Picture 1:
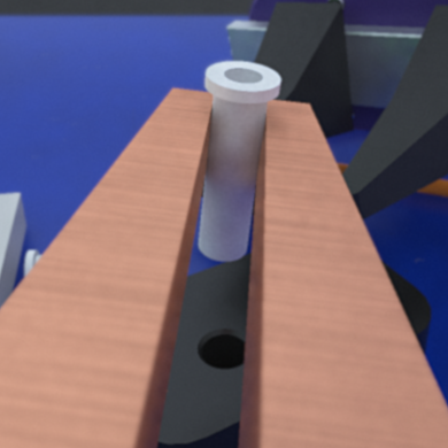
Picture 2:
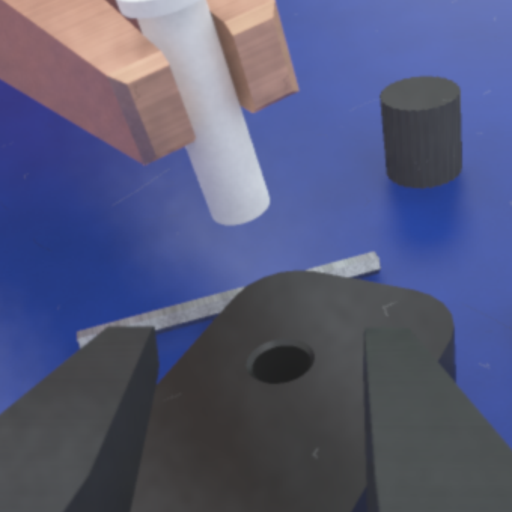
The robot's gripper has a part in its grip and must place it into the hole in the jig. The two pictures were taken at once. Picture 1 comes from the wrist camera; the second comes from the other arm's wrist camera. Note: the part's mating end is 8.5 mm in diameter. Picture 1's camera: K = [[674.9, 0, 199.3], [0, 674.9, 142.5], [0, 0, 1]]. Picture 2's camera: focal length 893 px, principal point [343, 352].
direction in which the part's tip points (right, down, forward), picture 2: [0.21, 0.71, 0.67]
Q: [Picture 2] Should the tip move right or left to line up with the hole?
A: right
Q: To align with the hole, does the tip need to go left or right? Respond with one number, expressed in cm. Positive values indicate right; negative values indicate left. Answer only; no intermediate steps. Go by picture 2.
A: 0.12
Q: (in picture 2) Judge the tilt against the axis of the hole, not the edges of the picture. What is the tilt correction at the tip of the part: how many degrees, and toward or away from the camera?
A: 2° toward the camera
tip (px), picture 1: [222, 246]
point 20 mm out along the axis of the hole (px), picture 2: [259, 255]
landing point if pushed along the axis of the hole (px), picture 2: [271, 352]
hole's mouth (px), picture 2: [280, 360]
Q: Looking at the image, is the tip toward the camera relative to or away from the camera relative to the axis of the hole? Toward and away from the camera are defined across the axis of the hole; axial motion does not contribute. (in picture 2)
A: away
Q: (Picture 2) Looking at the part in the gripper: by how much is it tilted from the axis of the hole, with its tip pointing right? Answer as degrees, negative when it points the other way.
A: 6
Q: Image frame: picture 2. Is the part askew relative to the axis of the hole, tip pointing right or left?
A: right
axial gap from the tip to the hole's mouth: 2.68 cm
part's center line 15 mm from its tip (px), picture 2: [207, 111]
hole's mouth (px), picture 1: [224, 348]
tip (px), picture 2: [240, 206]
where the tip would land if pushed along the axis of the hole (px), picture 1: [225, 358]
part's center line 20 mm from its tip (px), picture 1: [234, 146]
